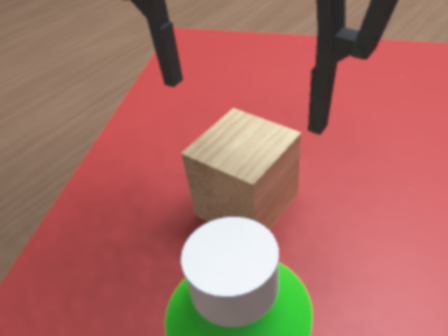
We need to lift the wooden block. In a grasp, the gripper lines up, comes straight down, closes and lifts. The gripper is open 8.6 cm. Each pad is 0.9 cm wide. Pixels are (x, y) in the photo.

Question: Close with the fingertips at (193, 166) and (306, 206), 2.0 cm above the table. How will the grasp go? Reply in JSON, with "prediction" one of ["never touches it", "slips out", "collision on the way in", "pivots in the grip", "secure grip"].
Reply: {"prediction": "secure grip"}
